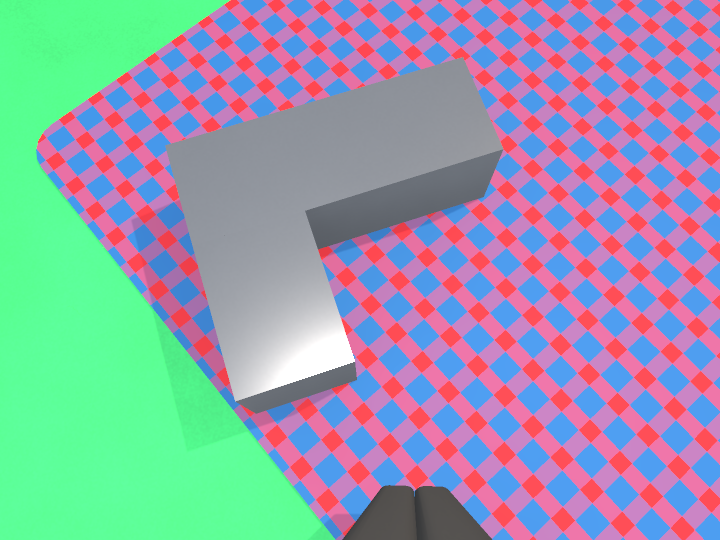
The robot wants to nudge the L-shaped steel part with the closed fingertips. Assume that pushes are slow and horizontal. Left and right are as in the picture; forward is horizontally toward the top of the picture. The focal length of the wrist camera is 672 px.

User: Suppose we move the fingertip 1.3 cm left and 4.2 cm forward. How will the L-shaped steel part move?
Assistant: It slides along with almost no turn.
